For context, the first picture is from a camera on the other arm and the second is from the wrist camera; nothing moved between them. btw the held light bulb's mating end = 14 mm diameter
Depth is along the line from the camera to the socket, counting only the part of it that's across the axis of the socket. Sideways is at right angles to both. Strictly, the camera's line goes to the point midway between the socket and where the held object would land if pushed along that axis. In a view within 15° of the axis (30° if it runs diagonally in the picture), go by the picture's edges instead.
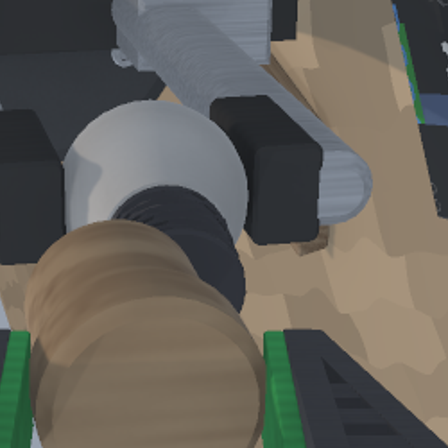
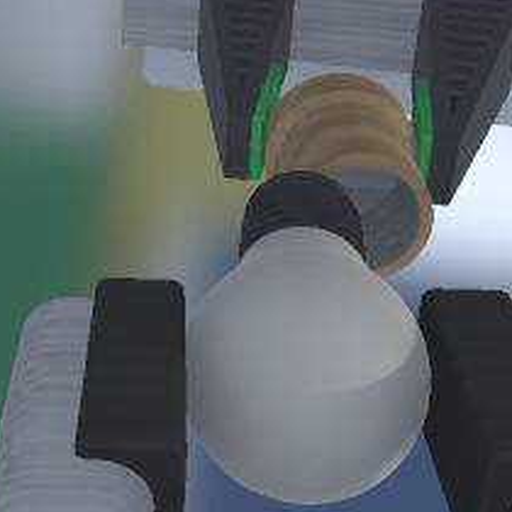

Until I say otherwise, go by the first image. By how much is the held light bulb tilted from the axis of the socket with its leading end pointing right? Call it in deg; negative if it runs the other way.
-5
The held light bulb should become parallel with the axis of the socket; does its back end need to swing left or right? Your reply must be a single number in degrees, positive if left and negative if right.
5
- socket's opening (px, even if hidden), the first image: (112, 302)
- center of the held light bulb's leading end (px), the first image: (180, 293)
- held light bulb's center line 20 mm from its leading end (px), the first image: (159, 223)
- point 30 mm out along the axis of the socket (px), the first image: (71, 202)
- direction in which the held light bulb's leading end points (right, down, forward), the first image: [0.09, 0.45, -0.89]
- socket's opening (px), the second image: (359, 221)
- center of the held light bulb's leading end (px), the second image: (301, 220)
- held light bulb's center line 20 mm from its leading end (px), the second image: (302, 318)
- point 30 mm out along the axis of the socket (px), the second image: (409, 386)
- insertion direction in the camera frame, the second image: [0.04, -0.42, 0.91]
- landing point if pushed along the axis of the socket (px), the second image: (300, 217)
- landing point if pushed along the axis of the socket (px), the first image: (181, 296)
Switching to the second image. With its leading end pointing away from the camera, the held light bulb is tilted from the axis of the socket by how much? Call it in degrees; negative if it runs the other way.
2
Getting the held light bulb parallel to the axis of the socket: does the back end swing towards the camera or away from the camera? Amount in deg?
2° away
